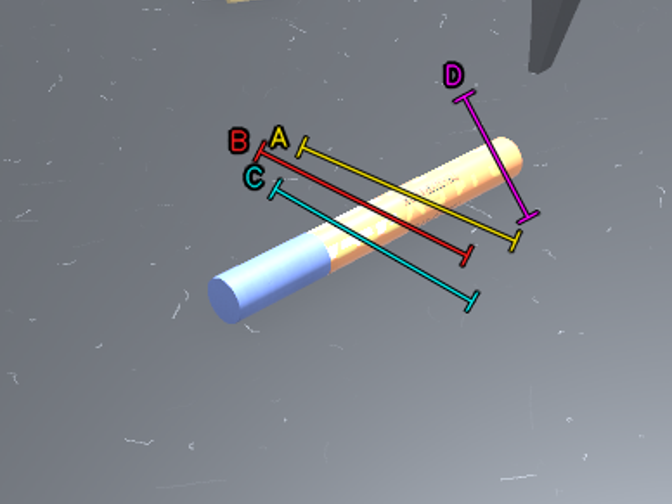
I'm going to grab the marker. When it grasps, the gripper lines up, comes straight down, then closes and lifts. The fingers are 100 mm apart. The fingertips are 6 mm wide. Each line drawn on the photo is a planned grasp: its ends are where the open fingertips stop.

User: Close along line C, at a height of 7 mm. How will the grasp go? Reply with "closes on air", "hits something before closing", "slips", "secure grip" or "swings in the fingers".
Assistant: secure grip
